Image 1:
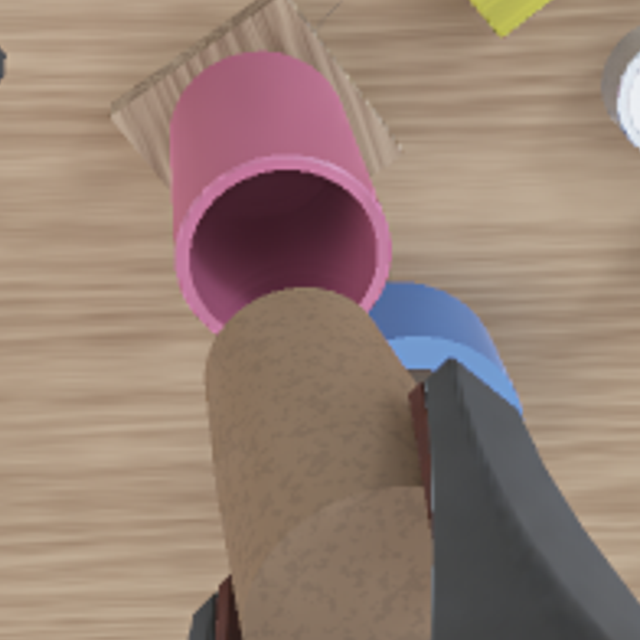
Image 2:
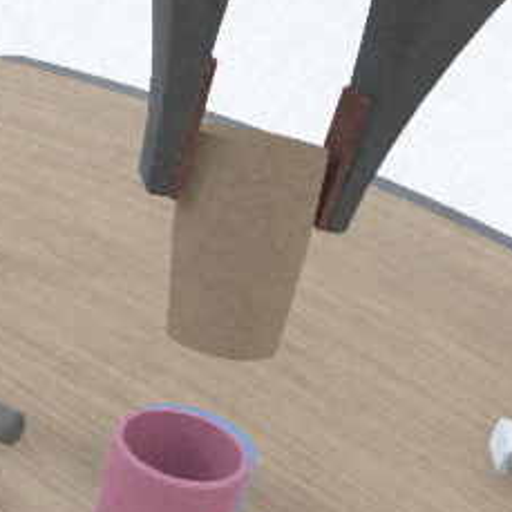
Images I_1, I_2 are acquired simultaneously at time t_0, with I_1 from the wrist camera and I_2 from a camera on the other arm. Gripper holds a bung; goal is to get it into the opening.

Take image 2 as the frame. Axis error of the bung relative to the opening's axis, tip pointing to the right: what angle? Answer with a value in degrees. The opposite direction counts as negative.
4
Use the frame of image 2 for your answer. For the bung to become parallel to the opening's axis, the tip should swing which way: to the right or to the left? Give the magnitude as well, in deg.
left, 4 deg
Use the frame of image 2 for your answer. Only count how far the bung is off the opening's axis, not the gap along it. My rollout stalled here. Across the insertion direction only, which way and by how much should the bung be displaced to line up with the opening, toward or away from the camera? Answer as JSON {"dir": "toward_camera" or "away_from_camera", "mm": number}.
{"dir": "toward_camera", "mm": 1.3}
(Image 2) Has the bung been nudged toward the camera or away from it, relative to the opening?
Away from it
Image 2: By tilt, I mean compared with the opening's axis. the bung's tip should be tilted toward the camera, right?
no
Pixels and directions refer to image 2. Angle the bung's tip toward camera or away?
away
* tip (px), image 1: (295, 369)
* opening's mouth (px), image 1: (283, 257)
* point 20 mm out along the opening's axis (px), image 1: (301, 340)
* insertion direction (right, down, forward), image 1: [-0.06, -0.27, 0.96]
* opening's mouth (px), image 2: (182, 444)
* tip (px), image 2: (222, 338)
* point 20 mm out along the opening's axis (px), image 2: (208, 351)
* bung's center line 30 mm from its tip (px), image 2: (250, 172)
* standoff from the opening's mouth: 22.5 mm
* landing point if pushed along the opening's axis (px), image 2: (192, 443)
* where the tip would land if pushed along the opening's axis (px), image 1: (276, 272)
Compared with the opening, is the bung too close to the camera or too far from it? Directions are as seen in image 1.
Too far
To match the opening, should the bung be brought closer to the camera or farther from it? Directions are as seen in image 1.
Closer
